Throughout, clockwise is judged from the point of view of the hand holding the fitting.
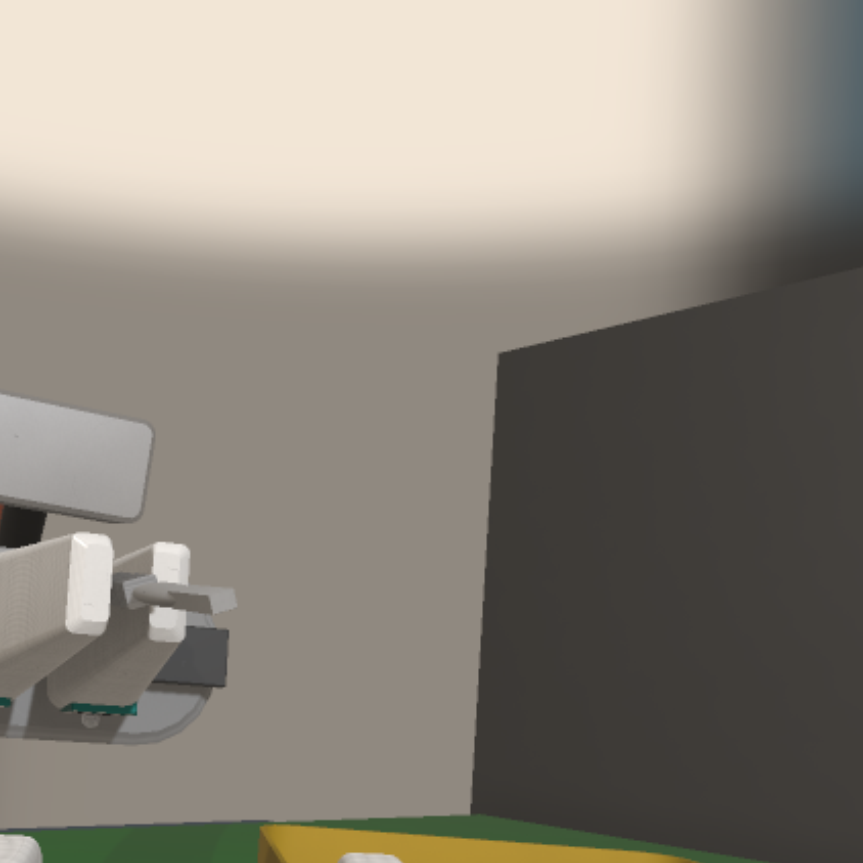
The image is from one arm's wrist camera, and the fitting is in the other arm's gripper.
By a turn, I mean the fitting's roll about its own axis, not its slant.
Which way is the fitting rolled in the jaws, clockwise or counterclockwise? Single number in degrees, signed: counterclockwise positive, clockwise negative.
-20
